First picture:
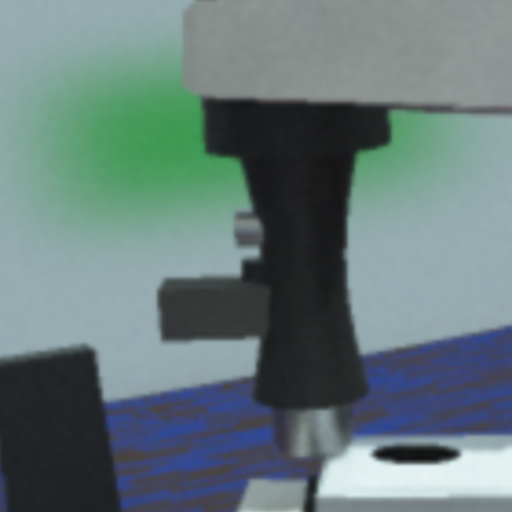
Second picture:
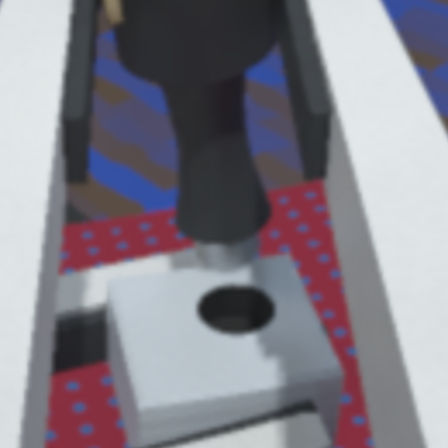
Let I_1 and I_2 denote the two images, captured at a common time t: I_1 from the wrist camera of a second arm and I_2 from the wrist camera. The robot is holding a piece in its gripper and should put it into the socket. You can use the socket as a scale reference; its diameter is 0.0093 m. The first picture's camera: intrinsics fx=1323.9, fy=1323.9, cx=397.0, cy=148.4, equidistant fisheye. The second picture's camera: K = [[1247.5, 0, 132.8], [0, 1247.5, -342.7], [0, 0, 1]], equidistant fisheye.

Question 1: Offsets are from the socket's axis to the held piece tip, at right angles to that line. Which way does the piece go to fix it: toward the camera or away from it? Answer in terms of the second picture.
Toward the camera, 10.5 mm.
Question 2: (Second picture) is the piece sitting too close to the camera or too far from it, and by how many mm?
too far from the camera, 10.5 mm
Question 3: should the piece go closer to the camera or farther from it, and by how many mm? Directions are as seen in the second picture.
closer to the camera, 10.5 mm
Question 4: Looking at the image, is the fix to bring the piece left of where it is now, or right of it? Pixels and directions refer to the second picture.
The fix is to bring it right.
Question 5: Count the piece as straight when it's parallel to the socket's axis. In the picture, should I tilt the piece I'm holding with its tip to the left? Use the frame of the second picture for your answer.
Yes
